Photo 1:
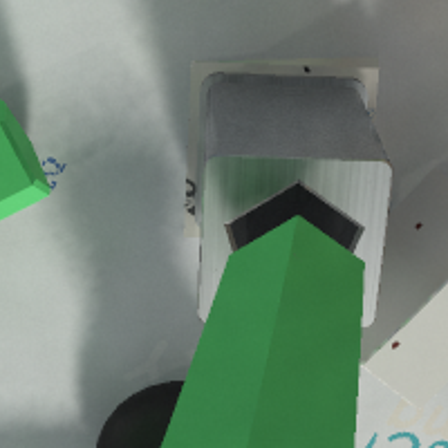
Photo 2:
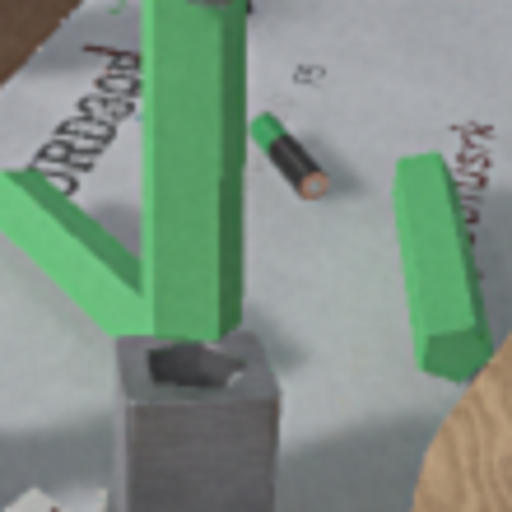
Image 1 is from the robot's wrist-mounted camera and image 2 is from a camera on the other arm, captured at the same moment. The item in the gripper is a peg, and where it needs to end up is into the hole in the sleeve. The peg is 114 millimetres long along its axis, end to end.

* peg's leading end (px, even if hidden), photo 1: (296,275)
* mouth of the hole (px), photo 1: (293,246)
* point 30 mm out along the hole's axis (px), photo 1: (303,317)
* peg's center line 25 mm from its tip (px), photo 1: (284,338)
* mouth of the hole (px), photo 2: (194,364)
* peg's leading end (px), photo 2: (190,329)
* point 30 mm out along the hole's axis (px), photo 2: (197,262)
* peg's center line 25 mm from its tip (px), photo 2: (191,238)
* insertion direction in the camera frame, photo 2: [-0.03, 0.92, 0.40]
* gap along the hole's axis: 10.5 mm
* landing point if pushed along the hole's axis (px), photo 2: (189,364)
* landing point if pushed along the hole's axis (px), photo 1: (293,252)

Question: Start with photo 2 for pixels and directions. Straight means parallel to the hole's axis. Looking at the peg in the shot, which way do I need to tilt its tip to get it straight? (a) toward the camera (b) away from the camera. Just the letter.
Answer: b

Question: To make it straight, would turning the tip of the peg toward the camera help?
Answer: No

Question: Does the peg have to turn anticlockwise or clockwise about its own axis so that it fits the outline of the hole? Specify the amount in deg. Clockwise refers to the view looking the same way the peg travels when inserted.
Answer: 3° clockwise

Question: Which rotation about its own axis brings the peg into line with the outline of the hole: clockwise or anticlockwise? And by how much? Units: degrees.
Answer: 3° clockwise

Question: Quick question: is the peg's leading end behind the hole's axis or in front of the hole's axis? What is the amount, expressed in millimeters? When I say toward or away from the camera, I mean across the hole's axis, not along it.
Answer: 0.3 mm in front

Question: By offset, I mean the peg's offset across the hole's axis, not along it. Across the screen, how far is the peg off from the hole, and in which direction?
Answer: 1.4 mm to the left

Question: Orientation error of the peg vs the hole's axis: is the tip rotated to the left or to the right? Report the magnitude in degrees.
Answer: 1° right
